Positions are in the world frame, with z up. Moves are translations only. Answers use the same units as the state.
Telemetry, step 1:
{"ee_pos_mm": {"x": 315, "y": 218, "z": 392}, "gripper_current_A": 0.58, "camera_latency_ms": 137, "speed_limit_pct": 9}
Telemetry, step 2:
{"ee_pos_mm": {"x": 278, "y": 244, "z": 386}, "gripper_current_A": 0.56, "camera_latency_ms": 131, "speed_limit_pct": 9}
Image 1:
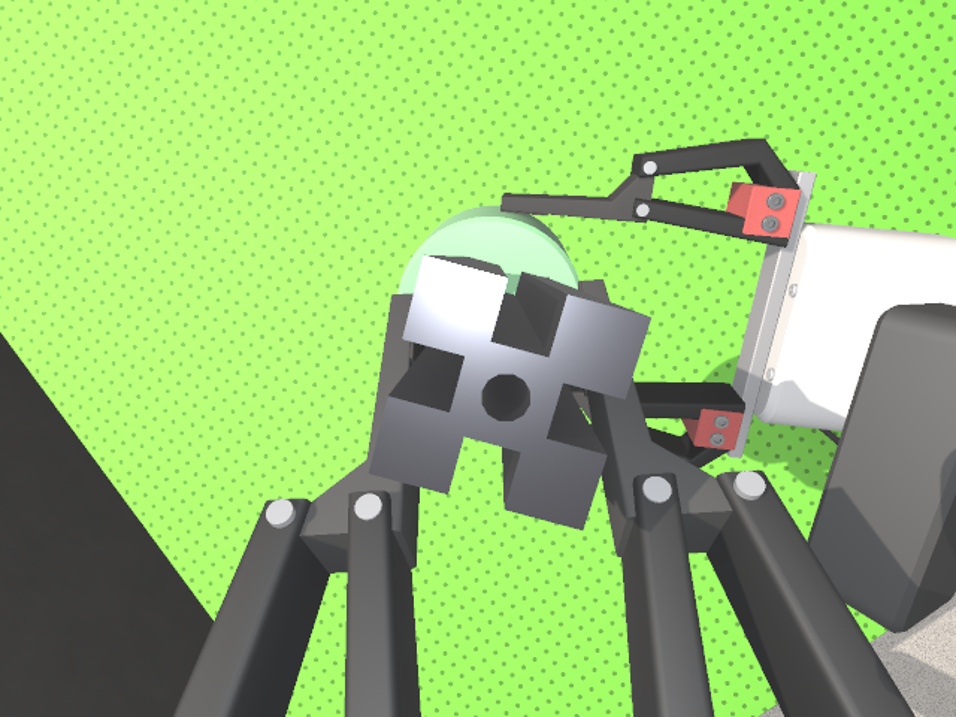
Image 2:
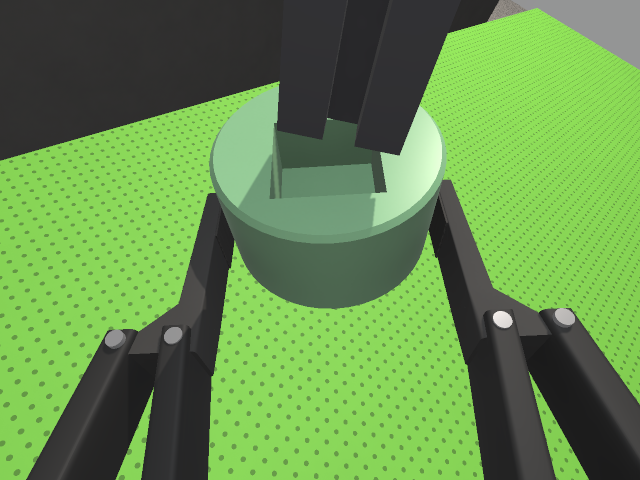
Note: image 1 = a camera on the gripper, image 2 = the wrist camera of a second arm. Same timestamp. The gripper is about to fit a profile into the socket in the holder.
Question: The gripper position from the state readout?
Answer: {"x": 278, "y": 244, "z": 386}
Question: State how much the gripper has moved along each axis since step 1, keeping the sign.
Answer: {"x": -37, "y": 26, "z": -6}
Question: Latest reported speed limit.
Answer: 9%
